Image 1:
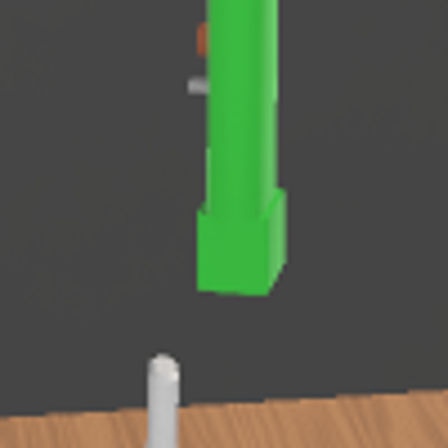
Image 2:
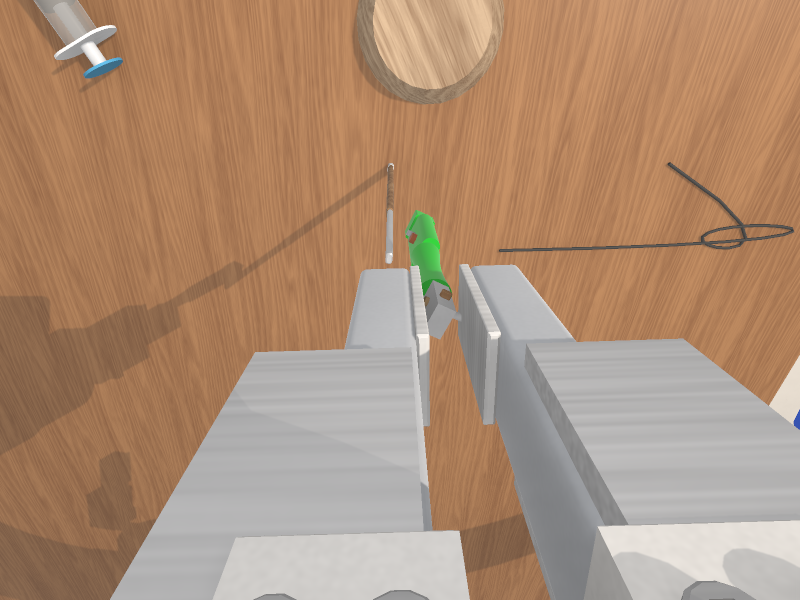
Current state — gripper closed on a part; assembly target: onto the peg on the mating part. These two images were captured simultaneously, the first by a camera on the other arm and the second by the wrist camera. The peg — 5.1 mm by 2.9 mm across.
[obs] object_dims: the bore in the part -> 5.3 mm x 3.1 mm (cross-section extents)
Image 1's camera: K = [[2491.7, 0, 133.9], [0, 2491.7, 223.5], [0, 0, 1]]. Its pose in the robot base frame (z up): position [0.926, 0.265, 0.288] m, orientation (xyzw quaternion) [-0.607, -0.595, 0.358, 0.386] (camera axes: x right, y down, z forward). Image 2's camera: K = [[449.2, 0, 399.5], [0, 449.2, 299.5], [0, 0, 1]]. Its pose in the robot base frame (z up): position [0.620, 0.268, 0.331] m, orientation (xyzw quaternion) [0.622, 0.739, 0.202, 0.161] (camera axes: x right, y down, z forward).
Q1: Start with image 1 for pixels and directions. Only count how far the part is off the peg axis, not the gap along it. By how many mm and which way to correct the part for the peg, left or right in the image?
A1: 8 mm left

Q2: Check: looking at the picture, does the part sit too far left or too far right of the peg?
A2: Too far right

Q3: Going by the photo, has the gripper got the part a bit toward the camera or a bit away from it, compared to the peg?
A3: A bit away from the camera, 18 mm.

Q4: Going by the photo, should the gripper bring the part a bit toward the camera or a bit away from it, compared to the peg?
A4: A bit toward the camera, 18 mm.

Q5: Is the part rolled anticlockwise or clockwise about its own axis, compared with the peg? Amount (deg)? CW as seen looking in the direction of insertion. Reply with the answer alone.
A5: 19° clockwise

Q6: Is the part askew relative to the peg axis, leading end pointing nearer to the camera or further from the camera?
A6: Nearer

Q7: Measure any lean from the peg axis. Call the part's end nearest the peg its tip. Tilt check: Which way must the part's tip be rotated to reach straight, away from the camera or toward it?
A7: The tip must be rotated 7° away from the camera.

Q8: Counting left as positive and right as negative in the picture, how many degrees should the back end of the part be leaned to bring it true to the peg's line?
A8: -2°

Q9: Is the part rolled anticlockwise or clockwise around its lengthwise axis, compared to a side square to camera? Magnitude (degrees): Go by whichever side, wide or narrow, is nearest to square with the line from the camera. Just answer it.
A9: 11° clockwise

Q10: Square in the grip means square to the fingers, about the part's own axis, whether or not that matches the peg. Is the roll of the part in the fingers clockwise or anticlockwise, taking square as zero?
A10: Clockwise

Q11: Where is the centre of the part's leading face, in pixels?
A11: (240, 278)

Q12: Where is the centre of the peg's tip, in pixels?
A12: (164, 365)

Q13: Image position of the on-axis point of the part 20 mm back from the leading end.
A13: (242, 105)

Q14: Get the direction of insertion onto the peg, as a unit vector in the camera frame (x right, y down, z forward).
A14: [-0.03, 0.89, 0.45]

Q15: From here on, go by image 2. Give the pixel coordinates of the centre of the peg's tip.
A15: (389, 259)

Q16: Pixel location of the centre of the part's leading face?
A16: (419, 224)

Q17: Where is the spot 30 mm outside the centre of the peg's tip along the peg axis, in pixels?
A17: (388, 293)

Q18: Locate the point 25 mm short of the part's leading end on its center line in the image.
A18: (422, 241)

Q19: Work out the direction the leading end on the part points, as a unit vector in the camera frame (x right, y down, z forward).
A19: [-0.01, -0.38, 0.92]

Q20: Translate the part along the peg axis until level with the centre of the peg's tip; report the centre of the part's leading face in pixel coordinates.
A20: (418, 223)

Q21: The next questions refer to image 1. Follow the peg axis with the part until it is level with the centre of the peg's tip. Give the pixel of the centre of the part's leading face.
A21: (240, 288)

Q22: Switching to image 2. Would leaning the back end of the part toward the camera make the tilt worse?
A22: Yes

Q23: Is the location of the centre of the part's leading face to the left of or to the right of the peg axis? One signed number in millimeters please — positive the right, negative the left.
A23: +13
